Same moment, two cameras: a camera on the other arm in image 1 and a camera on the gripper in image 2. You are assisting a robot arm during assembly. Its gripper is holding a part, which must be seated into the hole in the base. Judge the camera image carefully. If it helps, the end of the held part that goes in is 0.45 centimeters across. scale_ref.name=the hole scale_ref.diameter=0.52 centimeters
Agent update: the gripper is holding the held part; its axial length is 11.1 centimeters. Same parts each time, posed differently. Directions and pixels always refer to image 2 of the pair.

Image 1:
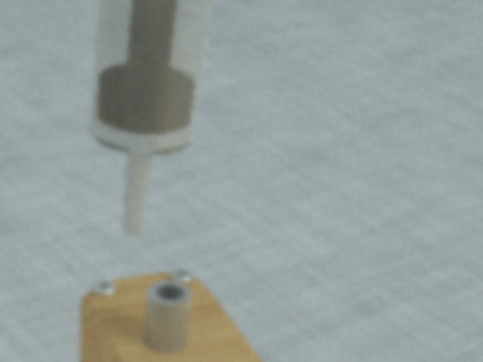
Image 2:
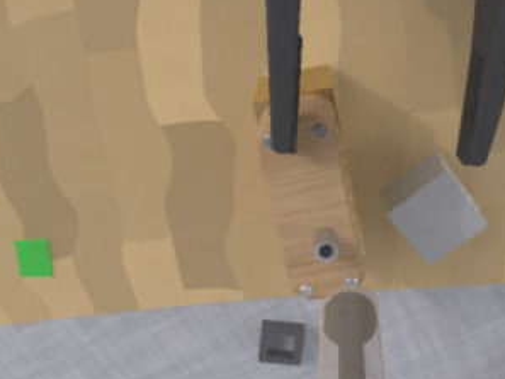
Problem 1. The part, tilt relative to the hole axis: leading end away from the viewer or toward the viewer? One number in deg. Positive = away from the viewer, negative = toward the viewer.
0
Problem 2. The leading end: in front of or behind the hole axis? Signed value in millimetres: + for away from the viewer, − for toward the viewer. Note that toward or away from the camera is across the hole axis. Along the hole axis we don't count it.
5.3
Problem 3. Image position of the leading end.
(348,278)

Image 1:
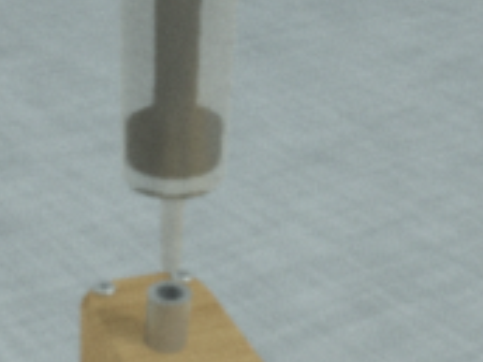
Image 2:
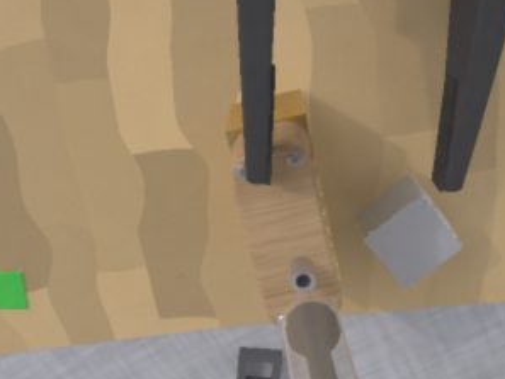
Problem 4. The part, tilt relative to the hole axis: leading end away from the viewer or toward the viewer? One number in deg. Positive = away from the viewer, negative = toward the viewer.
1
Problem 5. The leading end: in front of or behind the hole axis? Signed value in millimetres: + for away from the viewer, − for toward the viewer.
1.5
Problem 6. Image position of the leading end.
(303,291)

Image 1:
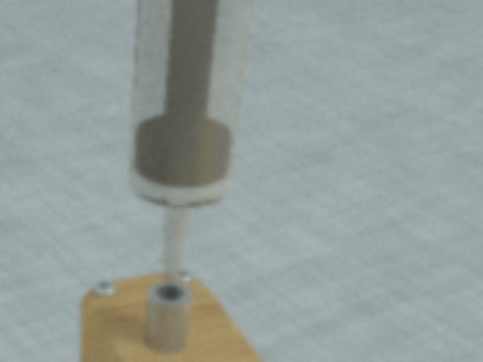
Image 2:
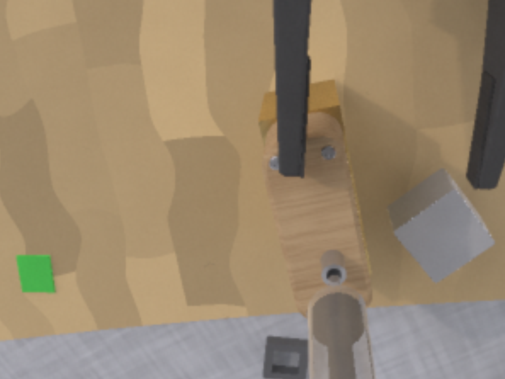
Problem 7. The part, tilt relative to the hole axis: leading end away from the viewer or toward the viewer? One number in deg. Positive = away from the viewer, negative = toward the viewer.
0
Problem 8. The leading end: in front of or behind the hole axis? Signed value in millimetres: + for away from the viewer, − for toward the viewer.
0.0
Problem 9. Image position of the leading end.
(334,279)

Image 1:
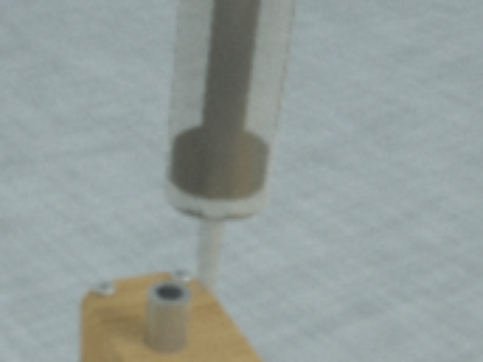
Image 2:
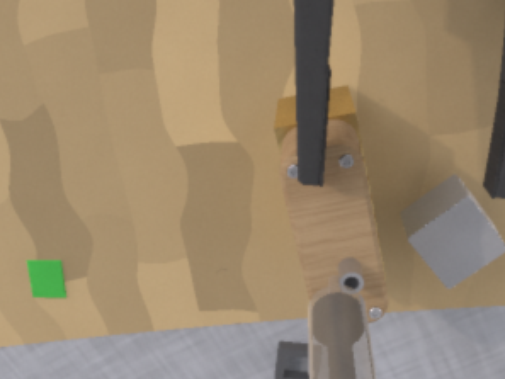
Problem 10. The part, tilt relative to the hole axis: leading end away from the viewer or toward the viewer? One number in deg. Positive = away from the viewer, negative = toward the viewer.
0
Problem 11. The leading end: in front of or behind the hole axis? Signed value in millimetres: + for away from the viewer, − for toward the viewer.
-3.1
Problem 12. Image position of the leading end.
(334,279)
